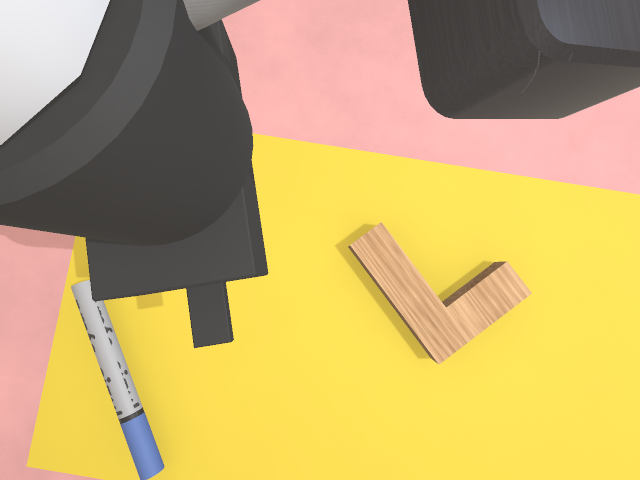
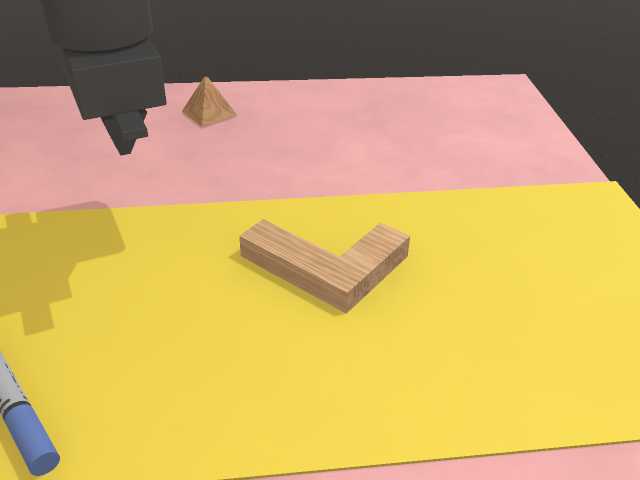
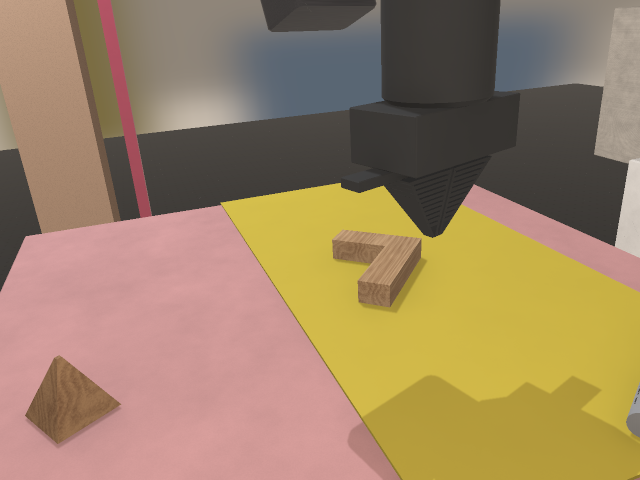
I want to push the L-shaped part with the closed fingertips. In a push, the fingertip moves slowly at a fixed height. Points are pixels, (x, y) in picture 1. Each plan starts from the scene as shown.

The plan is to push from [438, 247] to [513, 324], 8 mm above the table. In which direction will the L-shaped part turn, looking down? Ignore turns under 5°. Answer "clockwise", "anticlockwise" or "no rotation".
clockwise

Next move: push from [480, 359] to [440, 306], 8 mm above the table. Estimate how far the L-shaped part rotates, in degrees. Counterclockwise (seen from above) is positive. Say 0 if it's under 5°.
0

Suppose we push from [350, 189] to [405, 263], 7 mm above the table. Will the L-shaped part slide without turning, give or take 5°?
Yes
